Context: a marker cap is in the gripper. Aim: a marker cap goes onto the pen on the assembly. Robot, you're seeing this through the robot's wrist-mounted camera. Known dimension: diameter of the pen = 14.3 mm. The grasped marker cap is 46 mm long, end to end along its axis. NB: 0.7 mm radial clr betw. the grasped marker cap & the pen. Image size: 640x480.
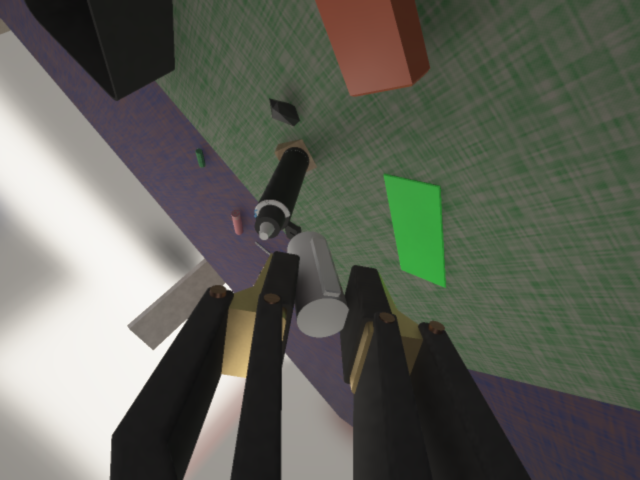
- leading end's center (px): x=307, y=248
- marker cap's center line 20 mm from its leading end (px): x=313, y=274
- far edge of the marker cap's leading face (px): x=302, y=264
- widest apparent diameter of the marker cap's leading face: 41 px
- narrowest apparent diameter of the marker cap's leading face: 34 px
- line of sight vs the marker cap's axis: 35 deg
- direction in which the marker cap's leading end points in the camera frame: [-0.15, -0.53, 0.83]
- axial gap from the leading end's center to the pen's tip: 4 mm
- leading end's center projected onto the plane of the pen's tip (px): x=308, y=243
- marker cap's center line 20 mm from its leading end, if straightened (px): x=301, y=276

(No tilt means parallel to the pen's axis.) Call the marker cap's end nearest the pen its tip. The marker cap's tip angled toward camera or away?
away

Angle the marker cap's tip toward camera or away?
toward

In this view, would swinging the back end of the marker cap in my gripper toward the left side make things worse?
No

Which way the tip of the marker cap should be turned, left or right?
It should be turned to the right.
